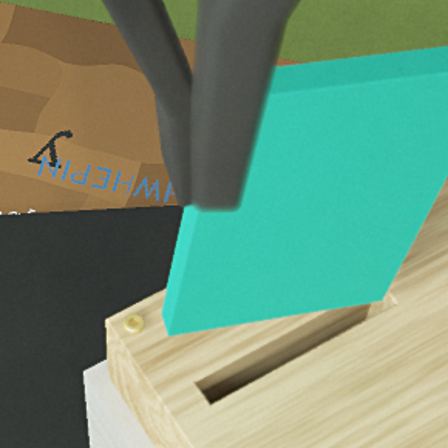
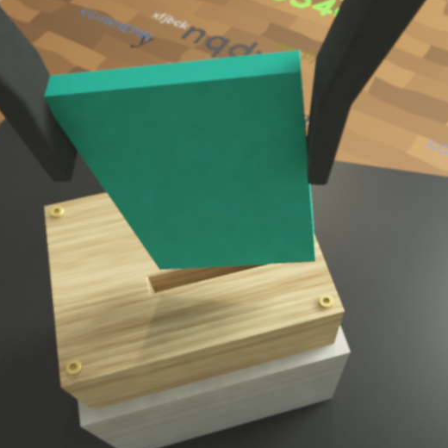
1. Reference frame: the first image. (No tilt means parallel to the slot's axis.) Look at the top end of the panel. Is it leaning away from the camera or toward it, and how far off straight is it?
Away from the camera, 5 degrees

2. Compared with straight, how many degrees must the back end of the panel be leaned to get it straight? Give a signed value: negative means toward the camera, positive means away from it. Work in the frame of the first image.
-5°

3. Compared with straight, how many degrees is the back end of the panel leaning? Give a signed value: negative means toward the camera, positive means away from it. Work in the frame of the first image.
+5°

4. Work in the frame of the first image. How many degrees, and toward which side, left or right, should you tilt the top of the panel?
5 degrees, left

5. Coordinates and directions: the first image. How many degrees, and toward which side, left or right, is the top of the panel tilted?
5 degrees, right

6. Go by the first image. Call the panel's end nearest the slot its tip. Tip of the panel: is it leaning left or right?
Left.

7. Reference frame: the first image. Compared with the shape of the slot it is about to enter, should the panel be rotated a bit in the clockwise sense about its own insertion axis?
No

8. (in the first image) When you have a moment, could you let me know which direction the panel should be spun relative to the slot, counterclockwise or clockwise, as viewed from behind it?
Counterclockwise

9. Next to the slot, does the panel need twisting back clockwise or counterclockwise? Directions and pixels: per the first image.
counterclockwise

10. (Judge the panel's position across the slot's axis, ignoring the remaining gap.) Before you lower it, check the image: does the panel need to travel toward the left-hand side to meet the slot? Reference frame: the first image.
No

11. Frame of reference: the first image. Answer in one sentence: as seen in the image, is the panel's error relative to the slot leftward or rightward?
Its error is leftward.
